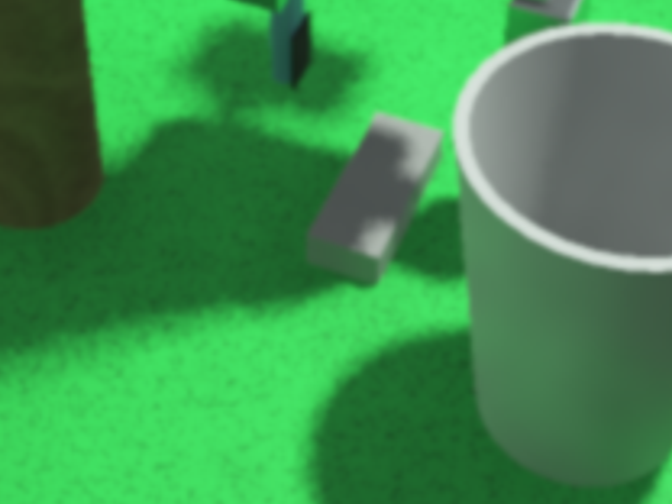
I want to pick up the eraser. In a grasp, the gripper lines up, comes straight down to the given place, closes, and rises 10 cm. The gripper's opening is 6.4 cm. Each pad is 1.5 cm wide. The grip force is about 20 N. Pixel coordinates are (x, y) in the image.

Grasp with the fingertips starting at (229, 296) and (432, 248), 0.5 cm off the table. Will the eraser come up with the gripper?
No
